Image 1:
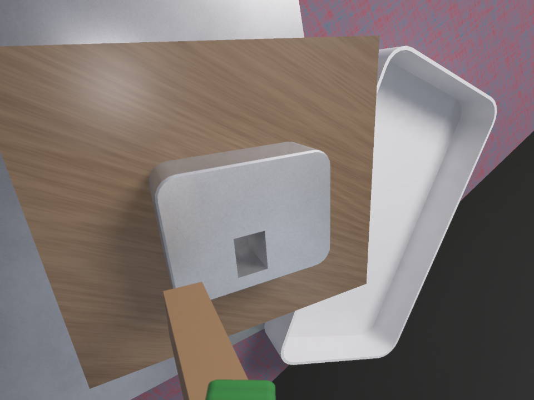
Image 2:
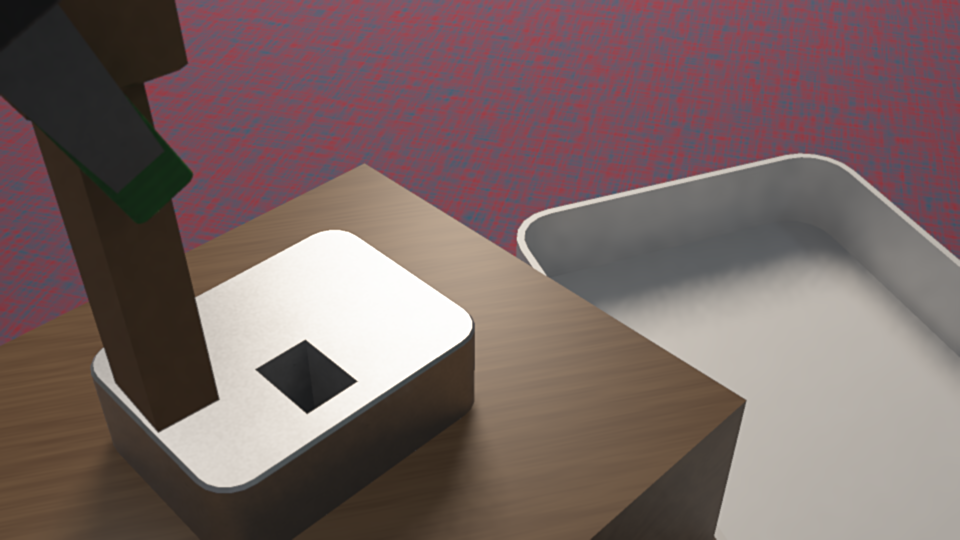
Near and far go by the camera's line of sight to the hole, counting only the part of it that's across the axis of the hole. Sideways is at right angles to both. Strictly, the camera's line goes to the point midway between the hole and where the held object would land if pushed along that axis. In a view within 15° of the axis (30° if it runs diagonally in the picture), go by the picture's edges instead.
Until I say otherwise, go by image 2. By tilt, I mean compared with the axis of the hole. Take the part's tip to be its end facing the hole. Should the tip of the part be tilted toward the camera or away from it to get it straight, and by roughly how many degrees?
Away from the camera, 2°
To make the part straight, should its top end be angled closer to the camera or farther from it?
It should be angled closer to the camera.
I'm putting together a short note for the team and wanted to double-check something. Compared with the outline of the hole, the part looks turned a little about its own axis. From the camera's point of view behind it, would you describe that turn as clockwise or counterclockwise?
Clockwise
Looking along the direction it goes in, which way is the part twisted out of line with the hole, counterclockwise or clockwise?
It's twisted 4° clockwise out of line.
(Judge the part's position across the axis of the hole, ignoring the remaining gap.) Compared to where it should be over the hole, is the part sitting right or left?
left
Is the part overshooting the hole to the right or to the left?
left
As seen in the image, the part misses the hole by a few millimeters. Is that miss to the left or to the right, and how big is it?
To the left, 25 mm
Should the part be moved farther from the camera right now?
Yes
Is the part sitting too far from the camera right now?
No
